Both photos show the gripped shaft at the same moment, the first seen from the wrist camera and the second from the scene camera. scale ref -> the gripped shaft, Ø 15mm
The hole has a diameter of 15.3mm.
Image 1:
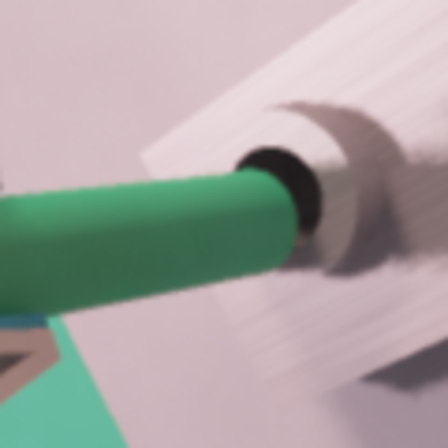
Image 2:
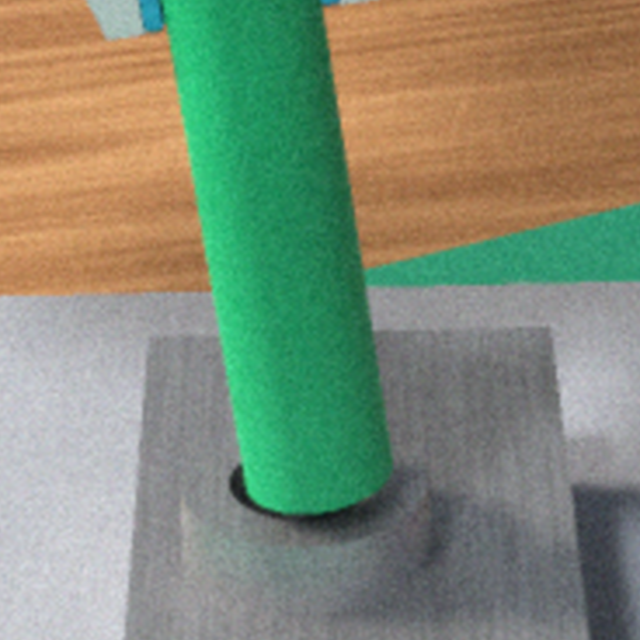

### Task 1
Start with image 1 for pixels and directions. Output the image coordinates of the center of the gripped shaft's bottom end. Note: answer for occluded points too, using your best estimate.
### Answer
(250, 223)
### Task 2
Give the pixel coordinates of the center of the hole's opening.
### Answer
(273, 198)
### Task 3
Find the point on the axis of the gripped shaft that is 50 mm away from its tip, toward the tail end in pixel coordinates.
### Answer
(7, 260)
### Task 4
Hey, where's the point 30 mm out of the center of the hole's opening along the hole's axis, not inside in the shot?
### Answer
(152, 243)
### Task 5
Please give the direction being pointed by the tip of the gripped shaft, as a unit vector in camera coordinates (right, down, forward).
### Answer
[0.70, -0.10, 0.70]
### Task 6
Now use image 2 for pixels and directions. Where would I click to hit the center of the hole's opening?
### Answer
(304, 480)
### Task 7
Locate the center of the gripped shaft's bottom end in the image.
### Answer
(319, 473)
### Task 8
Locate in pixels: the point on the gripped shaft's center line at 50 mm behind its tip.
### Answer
(245, 22)
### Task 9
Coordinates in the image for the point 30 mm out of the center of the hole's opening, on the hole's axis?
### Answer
(297, 218)
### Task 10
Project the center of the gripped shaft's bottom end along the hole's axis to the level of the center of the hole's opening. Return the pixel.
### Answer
(320, 498)
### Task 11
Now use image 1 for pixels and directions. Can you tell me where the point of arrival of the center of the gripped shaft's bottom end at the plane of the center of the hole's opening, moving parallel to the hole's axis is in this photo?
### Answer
(261, 219)
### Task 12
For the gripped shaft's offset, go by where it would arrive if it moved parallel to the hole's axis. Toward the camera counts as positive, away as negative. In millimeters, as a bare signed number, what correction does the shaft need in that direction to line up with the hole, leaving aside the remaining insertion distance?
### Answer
3.2
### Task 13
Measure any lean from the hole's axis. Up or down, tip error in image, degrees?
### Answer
Down 7.0°
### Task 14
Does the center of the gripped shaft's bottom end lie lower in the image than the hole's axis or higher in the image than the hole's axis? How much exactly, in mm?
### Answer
lower, 2.1 mm
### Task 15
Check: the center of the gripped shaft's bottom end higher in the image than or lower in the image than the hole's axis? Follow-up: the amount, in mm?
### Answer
lower, 2.1 mm
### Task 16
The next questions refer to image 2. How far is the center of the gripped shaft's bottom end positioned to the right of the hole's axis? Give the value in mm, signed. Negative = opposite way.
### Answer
1.6
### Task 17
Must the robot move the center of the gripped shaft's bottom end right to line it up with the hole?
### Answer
no
